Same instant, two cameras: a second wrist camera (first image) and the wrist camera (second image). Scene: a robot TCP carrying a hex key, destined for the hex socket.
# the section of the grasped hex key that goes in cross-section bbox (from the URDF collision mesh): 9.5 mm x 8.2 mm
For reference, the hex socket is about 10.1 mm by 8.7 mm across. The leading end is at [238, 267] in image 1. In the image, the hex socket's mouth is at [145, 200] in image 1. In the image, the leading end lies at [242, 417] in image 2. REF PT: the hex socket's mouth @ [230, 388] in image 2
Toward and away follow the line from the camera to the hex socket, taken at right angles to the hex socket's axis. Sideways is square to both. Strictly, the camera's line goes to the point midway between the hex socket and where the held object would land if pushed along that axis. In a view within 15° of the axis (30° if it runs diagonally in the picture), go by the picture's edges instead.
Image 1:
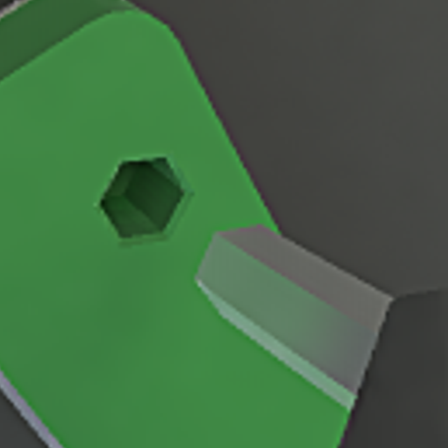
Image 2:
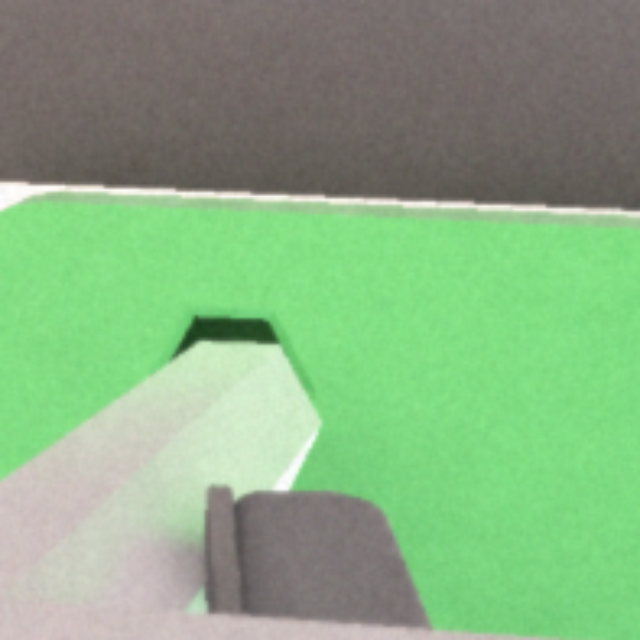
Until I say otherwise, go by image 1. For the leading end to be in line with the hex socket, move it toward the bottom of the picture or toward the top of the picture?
Down
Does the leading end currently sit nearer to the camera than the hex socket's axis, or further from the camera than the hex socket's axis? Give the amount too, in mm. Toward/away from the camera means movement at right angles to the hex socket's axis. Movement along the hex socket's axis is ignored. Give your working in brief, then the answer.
Leading end at [238, 267], hex socket at [145, 200]
Gap along the axis ≈ 17.4 mm
Pushed straight in, it lands at [156, 199]
Its miss has a component of 7.8 px further from the camera
Scale that way ≈ 7.95 px/mm
Offset = 7.8 / 7.95 = 1.0 mm
Answer: Further, 1.0 mm
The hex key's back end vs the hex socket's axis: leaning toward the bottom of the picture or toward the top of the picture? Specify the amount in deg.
Up, 3°
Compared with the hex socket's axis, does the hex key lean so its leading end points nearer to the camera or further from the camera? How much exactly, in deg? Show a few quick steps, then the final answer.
Leading end at [238, 267]
20 mm back along its center line: [344, 337]
If it were straight, that would be at [362, 365]
The difference has a component of 28.8 px nearer to the camera
At about 8.65 px/mm, that's 28.8 / 8.65 = 3.3 mm
Its back end leans asin(3.3 / 20) = 9° that way, so its leading end points further from the camera
Answer: Further, 9°
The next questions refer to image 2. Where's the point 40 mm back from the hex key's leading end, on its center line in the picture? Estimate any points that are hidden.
[69, 595]
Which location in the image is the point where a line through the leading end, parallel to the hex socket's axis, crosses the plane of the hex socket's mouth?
[241, 371]
